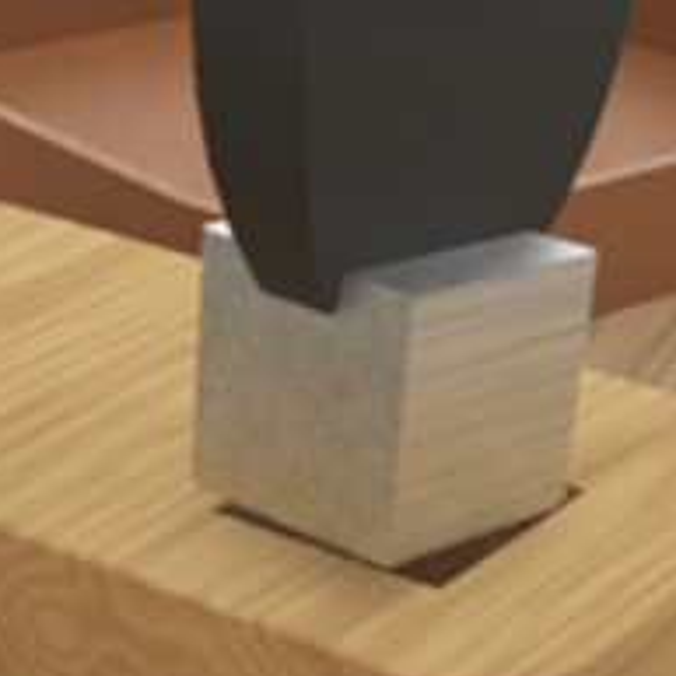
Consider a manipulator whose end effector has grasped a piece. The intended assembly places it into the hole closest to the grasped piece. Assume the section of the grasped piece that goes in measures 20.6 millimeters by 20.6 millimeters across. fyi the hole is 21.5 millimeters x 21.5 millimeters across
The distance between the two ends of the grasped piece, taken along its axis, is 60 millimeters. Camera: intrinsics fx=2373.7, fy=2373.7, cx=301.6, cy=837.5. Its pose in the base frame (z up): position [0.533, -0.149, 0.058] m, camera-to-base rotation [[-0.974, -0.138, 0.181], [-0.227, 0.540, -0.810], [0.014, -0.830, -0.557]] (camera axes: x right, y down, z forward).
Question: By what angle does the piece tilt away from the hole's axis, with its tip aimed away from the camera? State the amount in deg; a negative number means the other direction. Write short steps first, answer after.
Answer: Tip at (377, 498)
30 mm back along its center line: (413, 105)
If it were straight, that would be at (390, 112)
The difference has a component of 10.3 px farther from the camera
At about 4.23 px/mm, that's 10.3 / 4.23 = 2.4 mm
Its tail end leans asin(2.4 / 30) = 5° that way, so its tip points closer to the camera
Answer: -5
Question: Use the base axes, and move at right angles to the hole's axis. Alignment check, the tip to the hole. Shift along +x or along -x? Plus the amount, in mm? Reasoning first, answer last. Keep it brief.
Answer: Move right ≈ 1.9 mm, along [-0.98, -0.18, 0.00]
Move farther from the camera ≈ 2.6 mm, along [0.18, -0.98, 0.00]
x: 1.9 × -0.98 + 2.6 × 0.18 = -1.4 mm
Answer: -x, 1.4 mm
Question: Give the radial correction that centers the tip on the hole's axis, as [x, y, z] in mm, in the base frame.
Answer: [-1.4, -2.9, 0.0]
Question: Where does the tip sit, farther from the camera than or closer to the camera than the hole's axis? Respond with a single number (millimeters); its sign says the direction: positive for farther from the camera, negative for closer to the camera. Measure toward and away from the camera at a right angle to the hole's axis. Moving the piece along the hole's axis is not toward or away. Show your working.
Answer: Tip at (377, 498), hole at (401, 500)
Gap along the axis ≈ 1.4 mm
Pushed straight in, it lands at (376, 514)
Its miss has a component of 14.7 px closer to the camera
Scale that way ≈ 5.61 px/mm
Offset = 14.7 / 5.61 = 2.6 mm
Answer: -2.6
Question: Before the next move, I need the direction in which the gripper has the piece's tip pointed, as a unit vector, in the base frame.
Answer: [0.04, 0.09, -1.00]
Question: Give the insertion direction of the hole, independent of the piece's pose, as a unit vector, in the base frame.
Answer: [0.00, 0.00, -1.00]
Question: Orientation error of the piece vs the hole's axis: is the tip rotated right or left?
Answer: Left
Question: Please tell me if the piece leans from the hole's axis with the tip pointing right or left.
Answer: Left
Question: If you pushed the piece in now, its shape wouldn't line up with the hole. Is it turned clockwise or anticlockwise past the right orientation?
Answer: It's turned clockwise past it.
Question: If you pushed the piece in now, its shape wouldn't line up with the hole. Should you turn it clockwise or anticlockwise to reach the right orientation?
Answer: Turn it anticlockwise.
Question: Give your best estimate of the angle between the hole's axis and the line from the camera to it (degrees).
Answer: 64°
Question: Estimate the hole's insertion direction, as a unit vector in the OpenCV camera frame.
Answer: [-0.01, 0.83, 0.56]
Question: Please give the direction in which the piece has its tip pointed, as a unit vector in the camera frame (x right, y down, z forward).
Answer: [-0.07, 0.87, 0.49]
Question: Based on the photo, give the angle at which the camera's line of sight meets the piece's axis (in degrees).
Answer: 69°
